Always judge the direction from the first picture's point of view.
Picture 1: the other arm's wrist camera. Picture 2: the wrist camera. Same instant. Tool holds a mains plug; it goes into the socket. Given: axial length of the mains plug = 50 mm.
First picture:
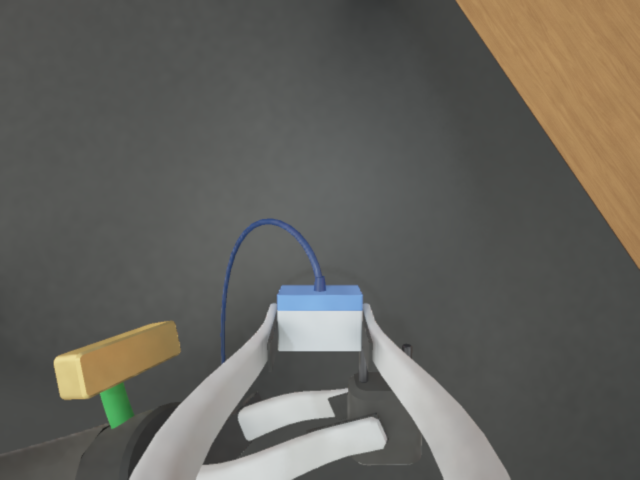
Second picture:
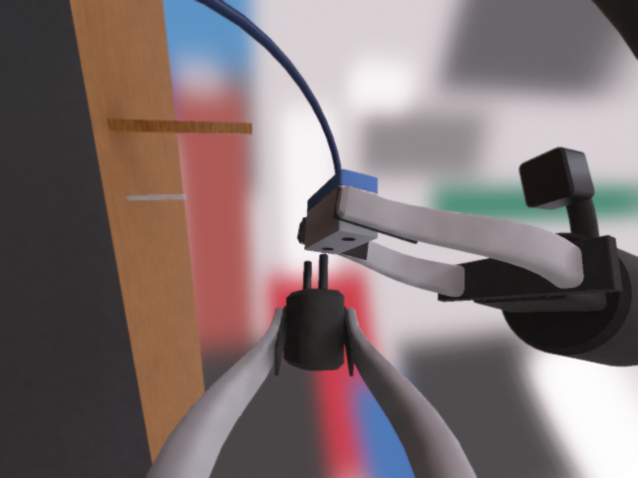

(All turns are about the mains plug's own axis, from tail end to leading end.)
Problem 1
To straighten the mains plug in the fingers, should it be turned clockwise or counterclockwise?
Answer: Clockwise
